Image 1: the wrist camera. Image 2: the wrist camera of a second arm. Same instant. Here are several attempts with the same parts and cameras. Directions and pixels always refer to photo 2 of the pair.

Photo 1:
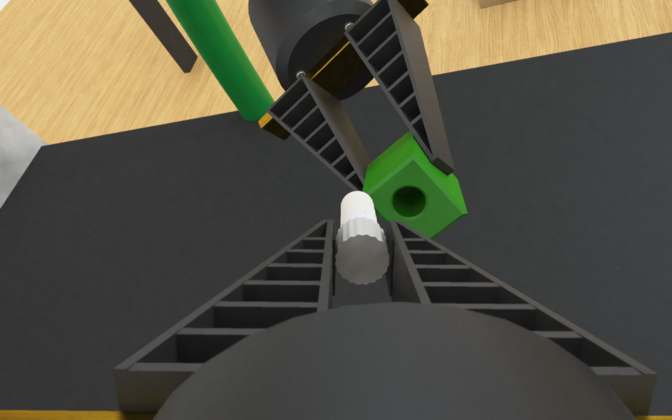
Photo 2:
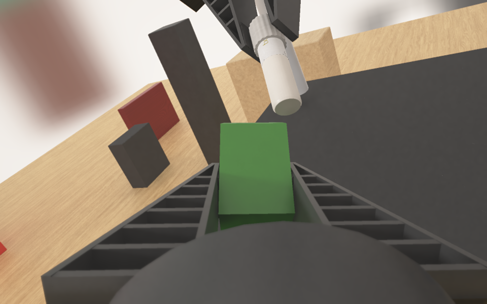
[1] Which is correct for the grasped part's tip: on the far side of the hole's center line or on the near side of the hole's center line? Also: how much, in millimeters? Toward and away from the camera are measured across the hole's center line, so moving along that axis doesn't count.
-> Near side, 12.1 mm

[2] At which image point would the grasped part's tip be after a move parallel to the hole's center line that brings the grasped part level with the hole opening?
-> (289, 120)

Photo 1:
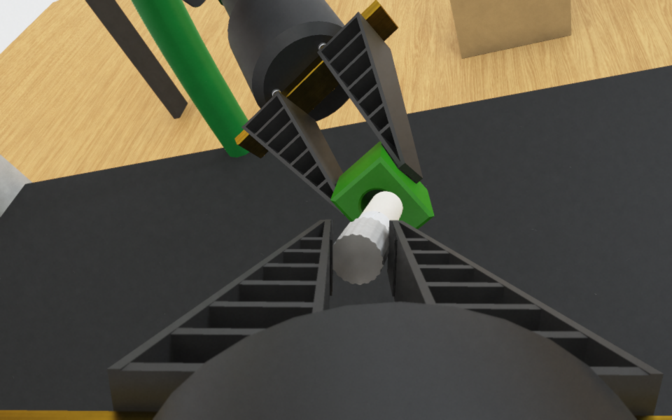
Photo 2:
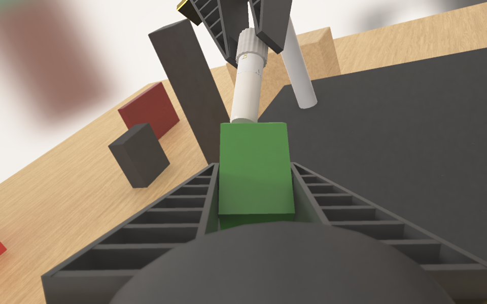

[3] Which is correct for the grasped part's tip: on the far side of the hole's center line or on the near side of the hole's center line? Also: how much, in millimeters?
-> Far side, 0.6 mm

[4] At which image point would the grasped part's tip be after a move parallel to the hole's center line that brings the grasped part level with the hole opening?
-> (243, 140)

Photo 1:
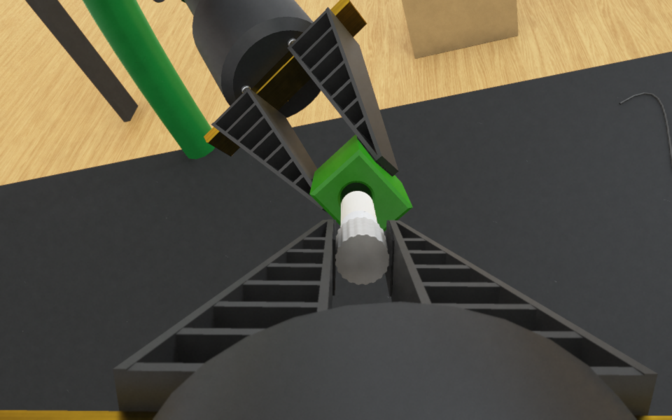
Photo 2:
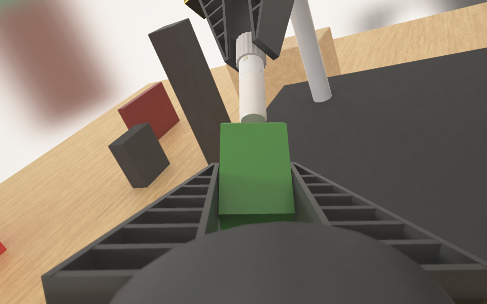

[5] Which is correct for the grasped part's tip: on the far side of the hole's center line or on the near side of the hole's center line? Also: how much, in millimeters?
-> 0.0 mm

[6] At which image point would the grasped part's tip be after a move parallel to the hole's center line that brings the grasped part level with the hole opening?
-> (253, 139)

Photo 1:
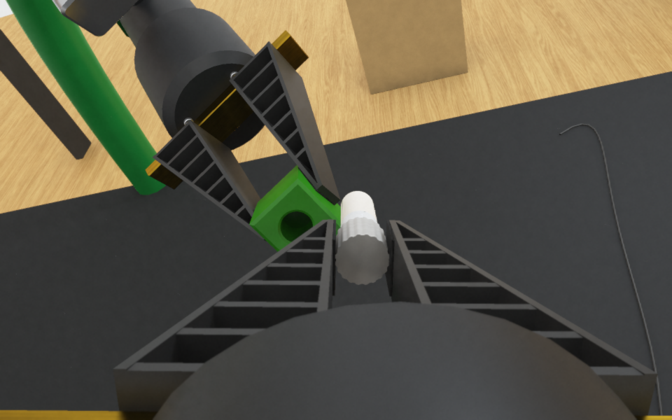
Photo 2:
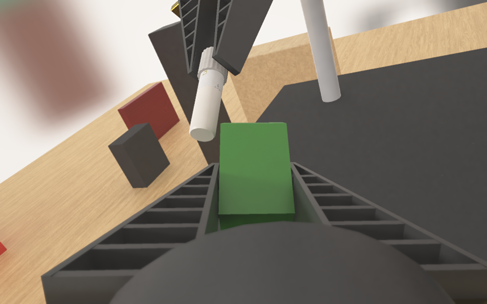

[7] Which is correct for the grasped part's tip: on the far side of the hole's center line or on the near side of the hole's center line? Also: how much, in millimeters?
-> Far side, 9.0 mm

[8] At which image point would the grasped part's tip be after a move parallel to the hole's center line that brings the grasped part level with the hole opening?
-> (201, 149)

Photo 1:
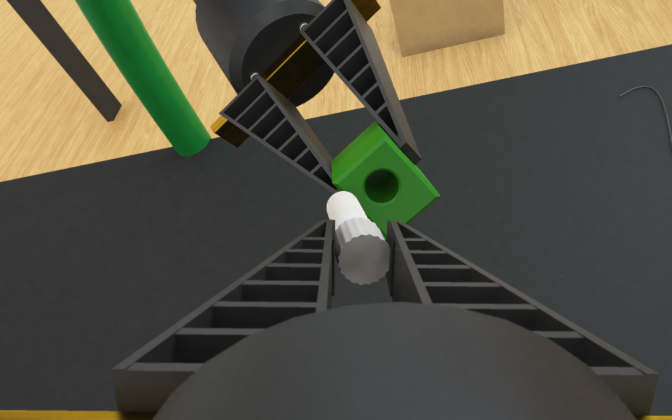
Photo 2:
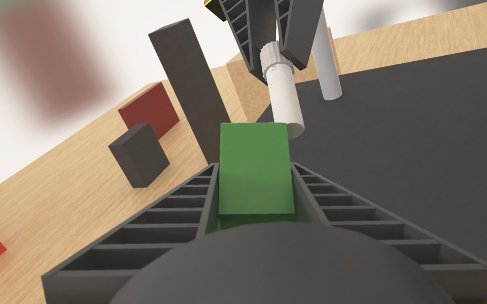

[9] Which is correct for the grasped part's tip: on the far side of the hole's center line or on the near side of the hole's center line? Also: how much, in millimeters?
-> Near side, 3.1 mm

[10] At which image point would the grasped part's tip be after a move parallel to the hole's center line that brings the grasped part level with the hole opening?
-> (290, 132)

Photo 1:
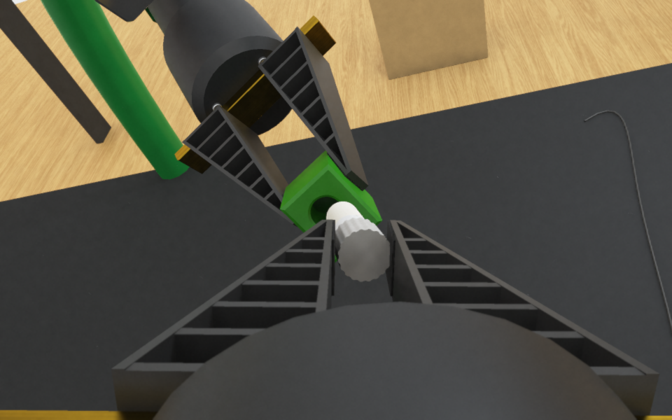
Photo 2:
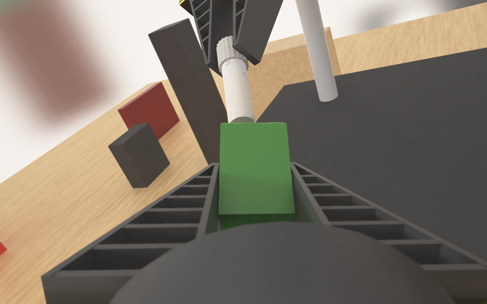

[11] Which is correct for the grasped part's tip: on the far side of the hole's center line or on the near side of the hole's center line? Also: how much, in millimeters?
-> Far side, 2.8 mm

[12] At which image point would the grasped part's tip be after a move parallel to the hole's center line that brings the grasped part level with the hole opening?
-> (242, 142)
